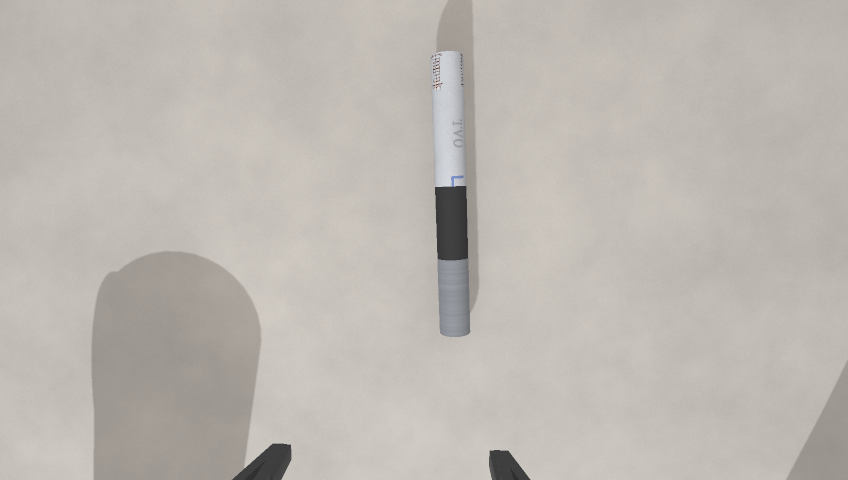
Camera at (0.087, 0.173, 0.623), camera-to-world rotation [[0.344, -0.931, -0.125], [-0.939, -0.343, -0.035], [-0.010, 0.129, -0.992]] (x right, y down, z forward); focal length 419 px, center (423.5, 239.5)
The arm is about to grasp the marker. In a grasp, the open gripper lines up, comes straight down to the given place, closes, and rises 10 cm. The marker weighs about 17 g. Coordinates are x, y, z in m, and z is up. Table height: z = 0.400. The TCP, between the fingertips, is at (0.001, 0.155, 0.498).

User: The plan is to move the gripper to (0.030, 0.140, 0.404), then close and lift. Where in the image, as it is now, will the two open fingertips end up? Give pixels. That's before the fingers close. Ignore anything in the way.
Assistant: (389, 303) and (508, 307)

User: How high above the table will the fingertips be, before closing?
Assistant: 0.004 m

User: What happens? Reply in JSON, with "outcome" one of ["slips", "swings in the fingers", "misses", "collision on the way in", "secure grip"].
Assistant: {"outcome": "secure grip"}

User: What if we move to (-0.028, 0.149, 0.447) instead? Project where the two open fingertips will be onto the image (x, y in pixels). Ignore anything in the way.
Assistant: (318, 441) and (460, 445)

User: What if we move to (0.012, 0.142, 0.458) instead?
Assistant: (358, 379) and (512, 383)

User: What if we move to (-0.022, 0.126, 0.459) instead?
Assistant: (367, 463) and (518, 468)

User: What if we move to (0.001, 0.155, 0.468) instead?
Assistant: (315, 404) and (478, 409)

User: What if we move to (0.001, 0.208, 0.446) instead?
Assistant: (214, 338) and (358, 342)

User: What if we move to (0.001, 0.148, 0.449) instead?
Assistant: (342, 387) and (487, 391)
